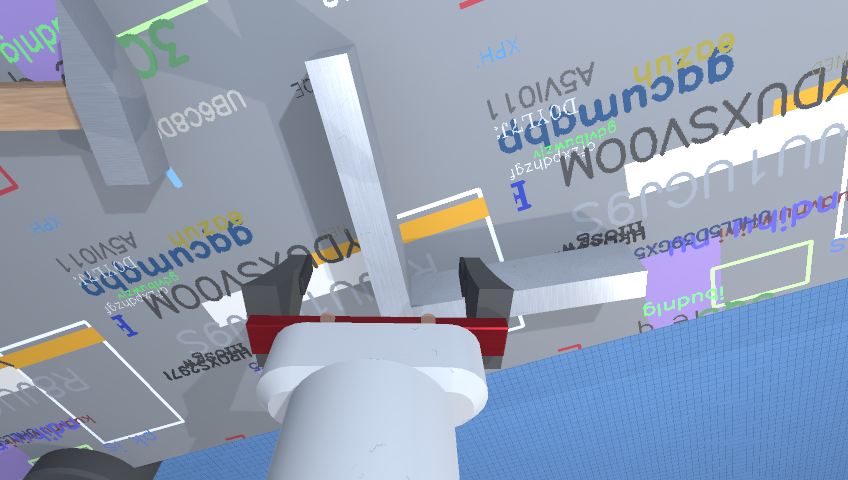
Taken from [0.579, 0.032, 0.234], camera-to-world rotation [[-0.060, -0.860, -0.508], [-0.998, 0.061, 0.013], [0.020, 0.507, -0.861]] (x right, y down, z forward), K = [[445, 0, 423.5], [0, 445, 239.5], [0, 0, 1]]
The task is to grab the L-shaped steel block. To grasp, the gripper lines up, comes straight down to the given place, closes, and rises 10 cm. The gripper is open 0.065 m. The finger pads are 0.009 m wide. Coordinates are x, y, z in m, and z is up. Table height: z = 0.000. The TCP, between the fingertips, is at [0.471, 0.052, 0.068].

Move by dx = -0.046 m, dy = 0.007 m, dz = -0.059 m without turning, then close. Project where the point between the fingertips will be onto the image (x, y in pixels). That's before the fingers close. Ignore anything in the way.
[388, 273]

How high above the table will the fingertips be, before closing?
0.009 m

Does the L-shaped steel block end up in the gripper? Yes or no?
No

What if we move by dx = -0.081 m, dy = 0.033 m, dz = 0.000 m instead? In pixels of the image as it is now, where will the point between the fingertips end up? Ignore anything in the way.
[339, 392]

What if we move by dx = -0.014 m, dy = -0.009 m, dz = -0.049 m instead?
[409, 235]

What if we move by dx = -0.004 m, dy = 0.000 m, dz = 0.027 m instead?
[383, 310]

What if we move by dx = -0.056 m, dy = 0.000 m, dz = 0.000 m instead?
[397, 355]

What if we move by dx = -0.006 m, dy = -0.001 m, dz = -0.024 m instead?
[392, 247]

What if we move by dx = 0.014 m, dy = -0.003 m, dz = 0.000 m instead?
[388, 235]

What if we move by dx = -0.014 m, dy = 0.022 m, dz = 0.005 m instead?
[340, 297]
